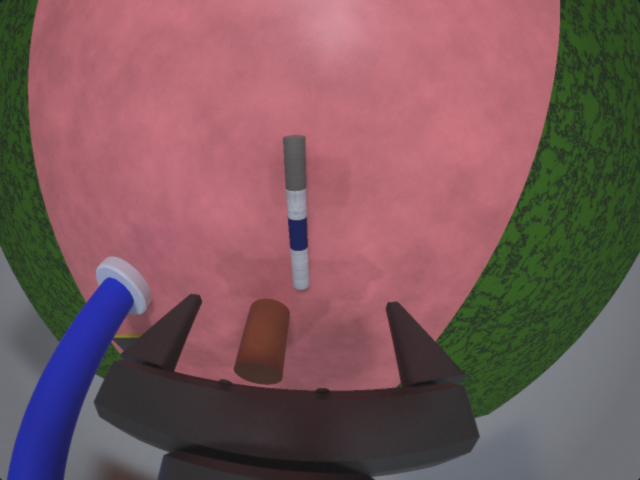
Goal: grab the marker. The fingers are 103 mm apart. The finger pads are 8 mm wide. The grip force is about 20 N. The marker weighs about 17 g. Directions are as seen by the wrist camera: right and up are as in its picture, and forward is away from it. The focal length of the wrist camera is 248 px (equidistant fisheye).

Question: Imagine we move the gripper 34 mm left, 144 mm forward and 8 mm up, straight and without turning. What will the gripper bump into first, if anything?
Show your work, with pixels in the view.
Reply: Path of the gripper's tip: [290, 305] to [275, 264]
Height above the table: 101 mm to -25 mm
After 120 mm, a finger hits the table at [332, 267].
Answer: The table

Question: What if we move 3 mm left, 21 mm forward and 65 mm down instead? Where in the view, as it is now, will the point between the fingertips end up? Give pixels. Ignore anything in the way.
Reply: [292, 385]

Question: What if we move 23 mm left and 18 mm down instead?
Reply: [249, 333]
